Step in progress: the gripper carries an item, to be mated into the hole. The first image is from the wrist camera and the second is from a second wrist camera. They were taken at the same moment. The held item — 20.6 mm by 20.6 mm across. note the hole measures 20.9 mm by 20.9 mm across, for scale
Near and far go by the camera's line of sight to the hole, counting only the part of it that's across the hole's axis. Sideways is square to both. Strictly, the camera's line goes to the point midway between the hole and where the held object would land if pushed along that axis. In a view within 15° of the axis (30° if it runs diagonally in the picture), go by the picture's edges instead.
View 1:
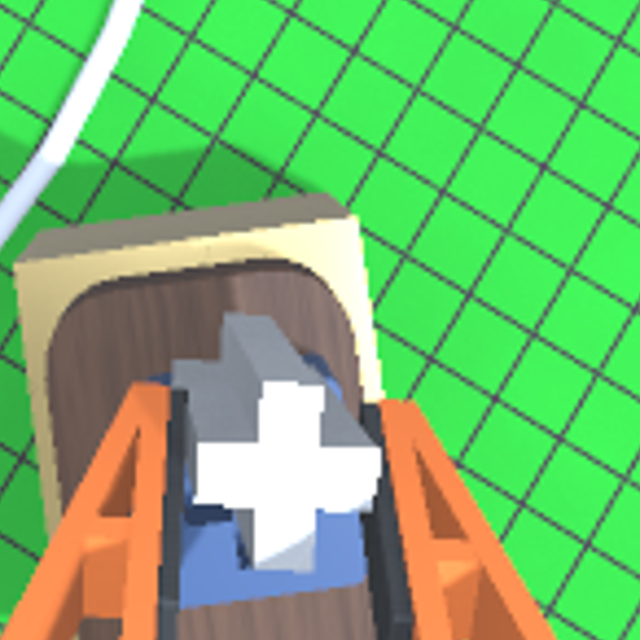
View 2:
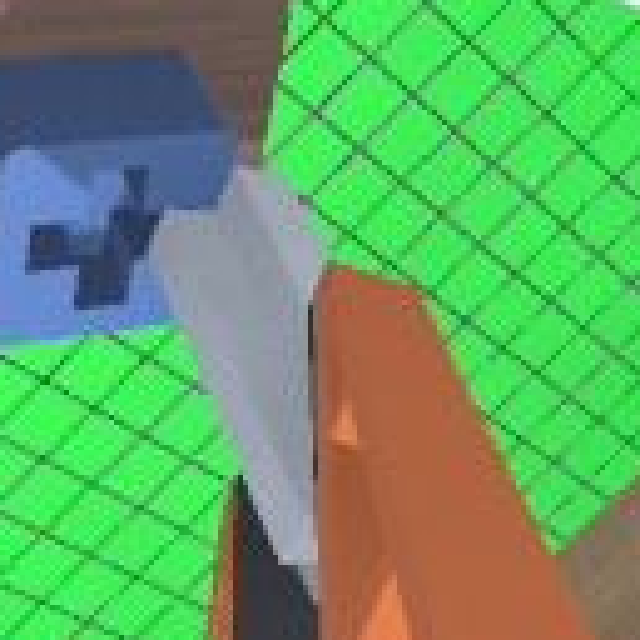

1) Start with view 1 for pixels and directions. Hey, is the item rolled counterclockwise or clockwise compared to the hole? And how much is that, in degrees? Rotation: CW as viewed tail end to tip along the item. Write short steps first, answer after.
Across its tip, its midline runs from x=172, y=383 to x=312, y=389
Matched to the hole, that would run from x=172, y=397 to x=312, y=375
So it's rolled about 11° clockwise
=> 11° clockwise
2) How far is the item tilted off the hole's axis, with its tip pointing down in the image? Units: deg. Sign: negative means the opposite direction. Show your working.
Tip at x=242, y=386
30 mm back along its center line: x=270, y=441
If it were straight, that would be at x=254, y=442
The difference has a component of 0.2 px up in the image
At about 8.23 px/mm, that's 0.2 / 8.23 = 0.0 mm
Its tail end leans asin(0.0 / 30) = 0° that way
=> 0
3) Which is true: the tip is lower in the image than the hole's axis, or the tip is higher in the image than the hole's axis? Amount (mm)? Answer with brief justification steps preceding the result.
Tip at x=242, y=386, hole at x=253, y=493
Gap along the axis ≈ 0.8 mm
Pushed straight in, it lands at x=242, y=385
Its miss has a component of 108.0 px up in the image
Scale that way ≈ 7.0 px/mm
Offset = 108.0 / 7.0 = 15.4 mm
=> 15.4 mm higher
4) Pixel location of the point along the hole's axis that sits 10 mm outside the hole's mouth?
x=257, y=515
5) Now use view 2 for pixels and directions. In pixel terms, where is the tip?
x=229, y=233
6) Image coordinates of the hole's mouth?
x=110, y=239
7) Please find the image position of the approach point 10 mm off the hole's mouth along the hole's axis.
x=135, y=294
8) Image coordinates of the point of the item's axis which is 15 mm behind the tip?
x=273, y=322
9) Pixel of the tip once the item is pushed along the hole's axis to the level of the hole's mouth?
x=226, y=229
